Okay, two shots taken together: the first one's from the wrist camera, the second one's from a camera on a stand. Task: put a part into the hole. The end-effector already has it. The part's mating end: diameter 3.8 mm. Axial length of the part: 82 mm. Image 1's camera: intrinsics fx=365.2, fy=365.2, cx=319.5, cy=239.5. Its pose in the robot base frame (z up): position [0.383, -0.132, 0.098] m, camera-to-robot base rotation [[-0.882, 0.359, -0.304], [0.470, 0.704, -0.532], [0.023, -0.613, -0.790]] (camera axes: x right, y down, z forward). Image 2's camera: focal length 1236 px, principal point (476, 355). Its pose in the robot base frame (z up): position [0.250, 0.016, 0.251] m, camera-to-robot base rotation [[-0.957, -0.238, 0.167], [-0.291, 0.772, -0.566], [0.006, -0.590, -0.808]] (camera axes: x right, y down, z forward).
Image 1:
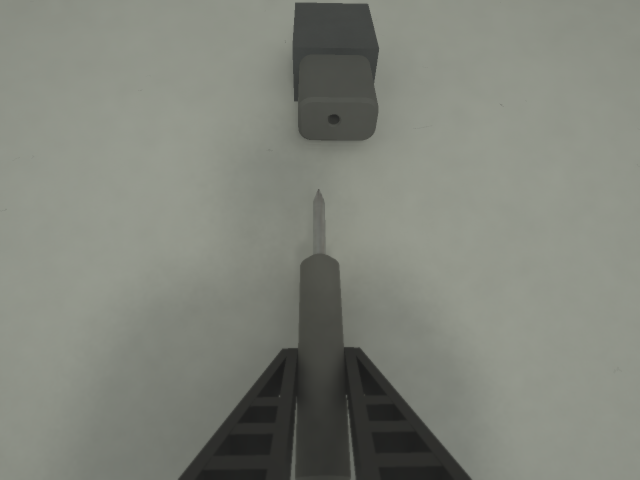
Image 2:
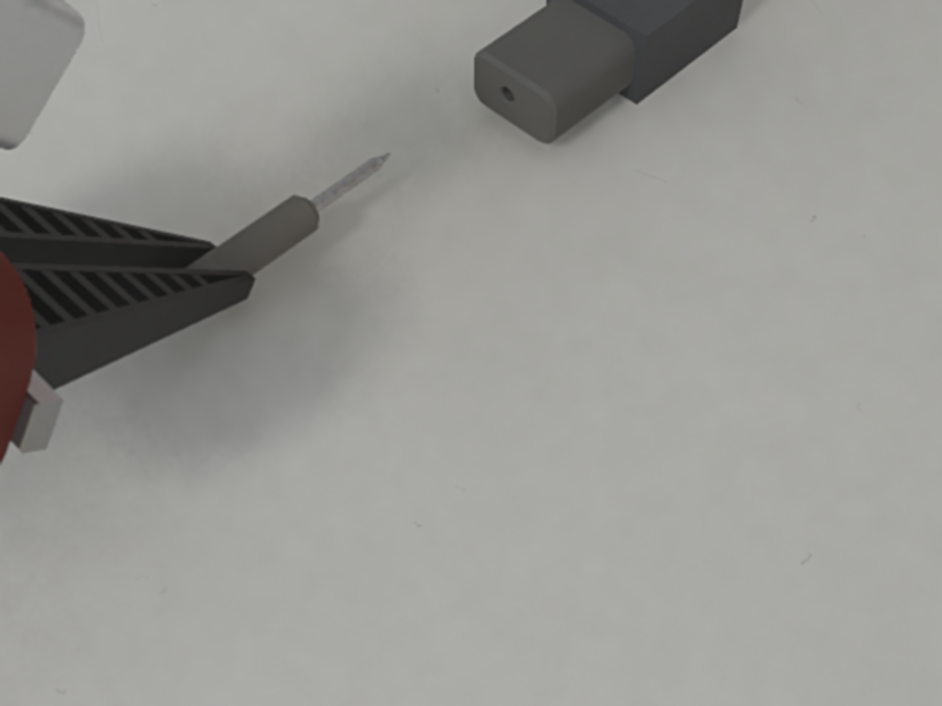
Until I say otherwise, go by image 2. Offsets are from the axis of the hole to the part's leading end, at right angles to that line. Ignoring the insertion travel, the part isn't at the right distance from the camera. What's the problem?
It's too far from the camera.

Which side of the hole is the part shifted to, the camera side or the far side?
The far side, 4 mm.

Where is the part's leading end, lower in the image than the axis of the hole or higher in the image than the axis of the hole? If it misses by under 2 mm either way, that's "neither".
higher
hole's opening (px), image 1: (333, 120)
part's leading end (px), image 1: (318, 189)
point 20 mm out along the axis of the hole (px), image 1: (335, 153)
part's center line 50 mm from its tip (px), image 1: (320, 333)
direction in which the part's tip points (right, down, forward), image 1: [-0.01, -0.79, 0.62]
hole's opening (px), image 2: (506, 95)
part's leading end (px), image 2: (390, 153)
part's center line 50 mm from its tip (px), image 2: (245, 253)
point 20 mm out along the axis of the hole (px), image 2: (456, 131)
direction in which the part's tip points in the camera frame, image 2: [0.70, -0.57, 0.43]
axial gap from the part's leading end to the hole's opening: 39 mm
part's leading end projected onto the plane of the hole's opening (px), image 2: (490, 83)
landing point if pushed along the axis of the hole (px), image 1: (317, 119)
